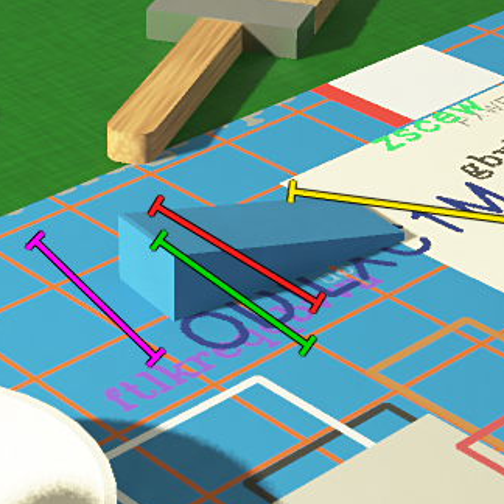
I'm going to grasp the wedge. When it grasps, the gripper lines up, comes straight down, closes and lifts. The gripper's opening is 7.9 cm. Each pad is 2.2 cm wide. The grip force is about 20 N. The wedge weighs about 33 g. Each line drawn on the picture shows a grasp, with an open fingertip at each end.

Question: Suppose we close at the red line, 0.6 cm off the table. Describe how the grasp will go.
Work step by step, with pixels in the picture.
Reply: Open fingertips: [155, 205] and [317, 303]
Way in: clear.
The fingers overlap it by 1.3 cm from their tips.
Width at the pads: 3.2 cm
Once gripped, the pads press on it head-on.
Weight: about 33 g
Center of mass: [234, 247], 0.0 cm horizontally from the middle of where it's gripped
The pads can hold that.
Answer: It's held firmly, and lifts cleanly.
